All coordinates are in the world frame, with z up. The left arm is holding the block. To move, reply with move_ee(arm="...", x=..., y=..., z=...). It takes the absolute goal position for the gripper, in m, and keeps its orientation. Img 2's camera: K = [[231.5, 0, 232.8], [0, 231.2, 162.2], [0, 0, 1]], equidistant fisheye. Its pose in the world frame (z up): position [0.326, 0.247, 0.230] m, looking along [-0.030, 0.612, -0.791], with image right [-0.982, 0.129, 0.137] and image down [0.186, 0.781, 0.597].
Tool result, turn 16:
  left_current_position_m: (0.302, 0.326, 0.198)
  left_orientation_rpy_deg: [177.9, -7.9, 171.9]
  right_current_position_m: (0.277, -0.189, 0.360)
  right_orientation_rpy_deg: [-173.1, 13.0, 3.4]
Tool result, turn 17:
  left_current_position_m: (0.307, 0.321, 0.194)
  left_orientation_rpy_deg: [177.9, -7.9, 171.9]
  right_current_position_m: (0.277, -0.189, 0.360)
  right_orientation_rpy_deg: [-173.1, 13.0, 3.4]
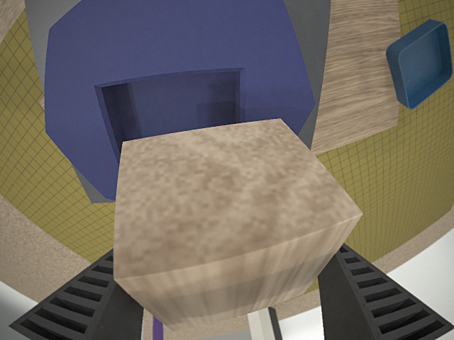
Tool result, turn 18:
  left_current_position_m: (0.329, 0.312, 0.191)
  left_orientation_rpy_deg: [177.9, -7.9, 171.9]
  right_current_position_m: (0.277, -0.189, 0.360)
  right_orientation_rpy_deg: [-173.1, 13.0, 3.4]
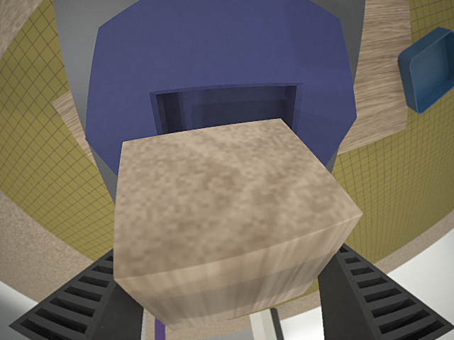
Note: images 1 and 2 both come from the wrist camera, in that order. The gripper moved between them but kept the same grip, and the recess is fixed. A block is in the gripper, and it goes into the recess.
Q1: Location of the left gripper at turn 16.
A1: (0.302, 0.326, 0.198)
